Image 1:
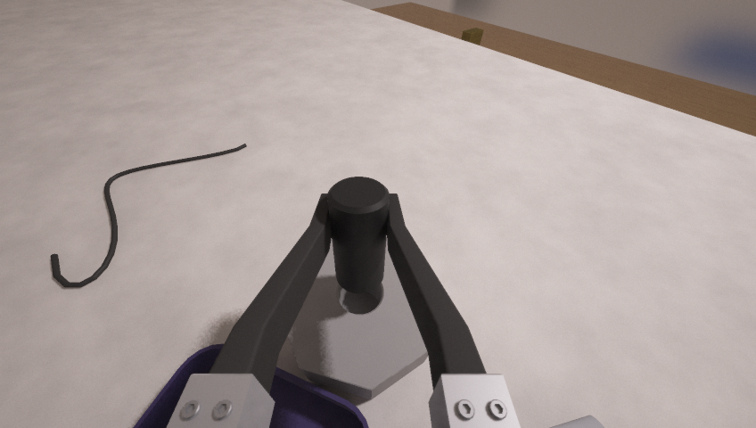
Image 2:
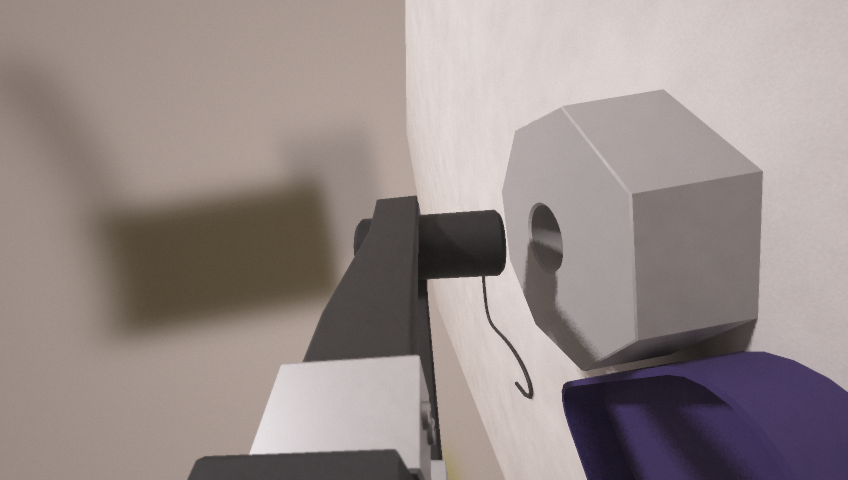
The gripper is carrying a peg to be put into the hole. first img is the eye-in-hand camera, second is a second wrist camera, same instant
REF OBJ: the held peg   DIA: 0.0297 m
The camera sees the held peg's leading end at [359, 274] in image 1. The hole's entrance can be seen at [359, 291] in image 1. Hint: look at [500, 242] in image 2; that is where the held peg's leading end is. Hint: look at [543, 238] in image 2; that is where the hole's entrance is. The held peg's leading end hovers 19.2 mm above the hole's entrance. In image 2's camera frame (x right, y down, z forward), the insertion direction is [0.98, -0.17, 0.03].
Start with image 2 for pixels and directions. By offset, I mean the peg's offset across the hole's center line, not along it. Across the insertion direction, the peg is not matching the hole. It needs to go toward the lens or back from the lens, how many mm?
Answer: Toward the lens, 1.2 mm.
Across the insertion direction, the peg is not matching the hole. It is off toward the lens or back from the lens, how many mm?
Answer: Back from the lens, 1.2 mm.
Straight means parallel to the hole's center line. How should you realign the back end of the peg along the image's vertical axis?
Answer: Tilt it down
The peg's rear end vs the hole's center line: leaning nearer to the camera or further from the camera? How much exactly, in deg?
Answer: 6 degrees further
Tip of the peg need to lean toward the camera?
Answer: No
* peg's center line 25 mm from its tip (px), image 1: [359, 247]
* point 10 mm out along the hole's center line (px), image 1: [359, 284]
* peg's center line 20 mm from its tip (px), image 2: [455, 245]
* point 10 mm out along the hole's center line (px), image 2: [521, 242]
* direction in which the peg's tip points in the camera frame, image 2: [0.99, -0.06, -0.09]
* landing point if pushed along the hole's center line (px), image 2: [541, 234]
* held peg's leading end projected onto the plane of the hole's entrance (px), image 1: [360, 288]
